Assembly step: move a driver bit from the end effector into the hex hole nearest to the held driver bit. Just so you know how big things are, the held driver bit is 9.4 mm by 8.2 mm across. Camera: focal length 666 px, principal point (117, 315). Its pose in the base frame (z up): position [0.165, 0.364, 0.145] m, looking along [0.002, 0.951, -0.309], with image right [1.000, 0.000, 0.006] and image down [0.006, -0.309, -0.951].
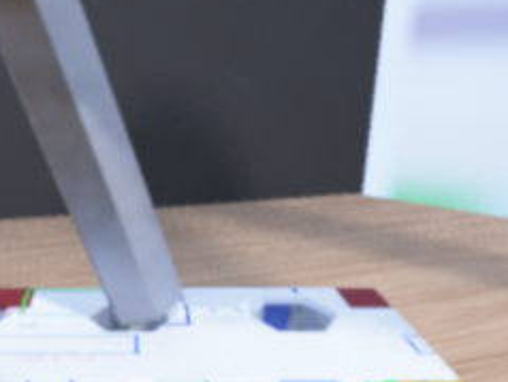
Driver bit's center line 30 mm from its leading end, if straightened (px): (153, 32)

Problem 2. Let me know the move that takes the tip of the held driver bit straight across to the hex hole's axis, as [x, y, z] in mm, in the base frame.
[-2.2, 2.3, 0.3]
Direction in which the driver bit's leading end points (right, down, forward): [0.34, 0.79, 0.51]

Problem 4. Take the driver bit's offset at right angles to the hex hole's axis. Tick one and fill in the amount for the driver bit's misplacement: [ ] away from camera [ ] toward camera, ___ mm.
Toward camera, 2.2 mm
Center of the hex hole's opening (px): (129, 313)

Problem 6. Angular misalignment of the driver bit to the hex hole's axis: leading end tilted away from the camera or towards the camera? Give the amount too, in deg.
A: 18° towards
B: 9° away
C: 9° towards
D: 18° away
B

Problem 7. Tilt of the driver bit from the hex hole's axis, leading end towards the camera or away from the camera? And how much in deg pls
Away, 9°

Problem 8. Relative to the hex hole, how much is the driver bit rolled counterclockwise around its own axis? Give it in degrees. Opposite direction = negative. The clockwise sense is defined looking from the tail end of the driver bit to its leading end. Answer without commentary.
-15

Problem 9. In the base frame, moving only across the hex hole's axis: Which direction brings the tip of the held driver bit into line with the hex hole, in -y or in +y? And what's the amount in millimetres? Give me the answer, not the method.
+y, 2.3 mm

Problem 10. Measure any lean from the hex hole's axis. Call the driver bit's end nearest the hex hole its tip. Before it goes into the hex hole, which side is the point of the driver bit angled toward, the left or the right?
It's angled toward the right.
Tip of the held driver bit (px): (148, 305)
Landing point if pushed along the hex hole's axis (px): (147, 321)
